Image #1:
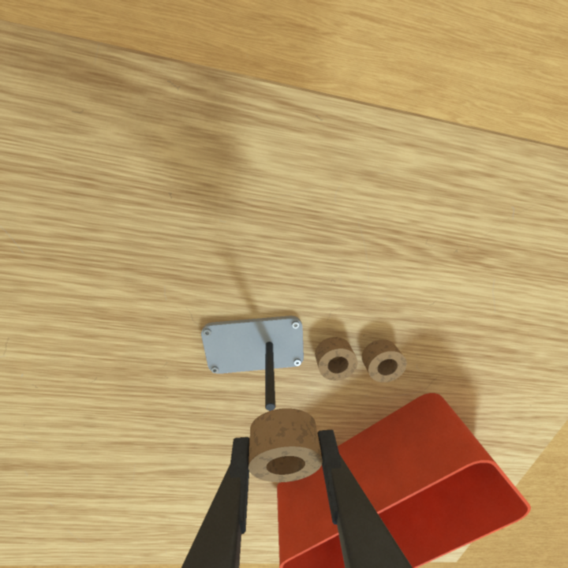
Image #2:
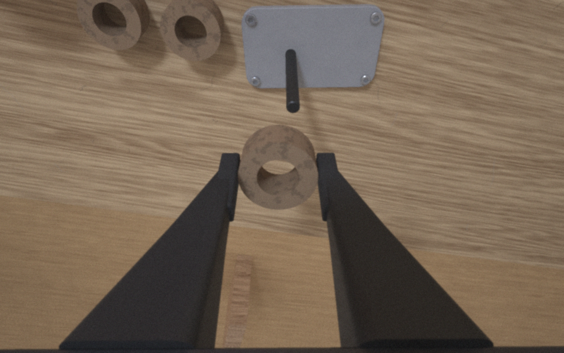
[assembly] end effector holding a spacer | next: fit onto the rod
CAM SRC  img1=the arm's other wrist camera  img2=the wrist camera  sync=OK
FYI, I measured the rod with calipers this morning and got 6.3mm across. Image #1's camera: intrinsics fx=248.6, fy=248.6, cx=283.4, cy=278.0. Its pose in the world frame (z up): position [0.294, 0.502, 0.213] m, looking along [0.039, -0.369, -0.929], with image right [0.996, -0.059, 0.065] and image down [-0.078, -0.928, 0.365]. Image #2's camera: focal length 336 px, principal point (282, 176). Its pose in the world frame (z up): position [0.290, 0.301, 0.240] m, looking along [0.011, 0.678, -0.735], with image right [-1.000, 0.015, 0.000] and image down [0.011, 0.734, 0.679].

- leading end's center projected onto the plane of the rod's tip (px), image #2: (278, 128)
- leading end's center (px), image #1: (283, 427)
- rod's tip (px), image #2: (293, 107)
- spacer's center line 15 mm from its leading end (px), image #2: (278, 177)
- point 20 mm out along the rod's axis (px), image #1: (270, 441)
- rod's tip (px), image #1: (270, 407)
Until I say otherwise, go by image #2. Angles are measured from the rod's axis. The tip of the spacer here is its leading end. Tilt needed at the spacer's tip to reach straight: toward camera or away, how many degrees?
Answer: Toward, 9°
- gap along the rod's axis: 22 mm
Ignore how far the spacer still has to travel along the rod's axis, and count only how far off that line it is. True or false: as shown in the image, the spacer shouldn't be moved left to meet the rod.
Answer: True
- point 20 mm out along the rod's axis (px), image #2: (294, 133)
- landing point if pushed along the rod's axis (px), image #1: (280, 391)
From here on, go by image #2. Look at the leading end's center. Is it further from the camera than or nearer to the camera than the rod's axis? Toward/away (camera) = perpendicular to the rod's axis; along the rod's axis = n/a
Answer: further
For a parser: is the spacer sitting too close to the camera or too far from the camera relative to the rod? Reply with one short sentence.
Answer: It is too far from the camera.
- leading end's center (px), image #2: (278, 157)
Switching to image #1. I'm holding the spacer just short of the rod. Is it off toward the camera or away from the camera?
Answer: It's off toward the camera.
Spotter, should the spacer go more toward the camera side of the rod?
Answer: No
